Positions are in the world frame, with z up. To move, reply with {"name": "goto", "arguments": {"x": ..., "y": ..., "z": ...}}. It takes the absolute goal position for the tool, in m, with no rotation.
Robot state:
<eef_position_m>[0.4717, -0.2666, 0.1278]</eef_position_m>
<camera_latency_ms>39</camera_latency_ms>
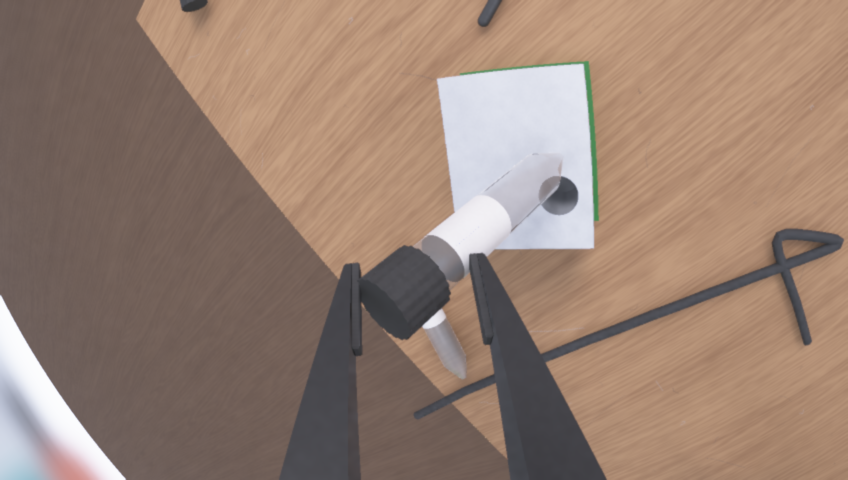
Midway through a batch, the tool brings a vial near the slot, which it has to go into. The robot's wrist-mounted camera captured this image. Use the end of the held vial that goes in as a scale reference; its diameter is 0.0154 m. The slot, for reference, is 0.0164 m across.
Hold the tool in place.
{"name": "goto", "arguments": {"x": 0.4717, "y": -0.2666, "z": 0.1278}}
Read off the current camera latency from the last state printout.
39 ms
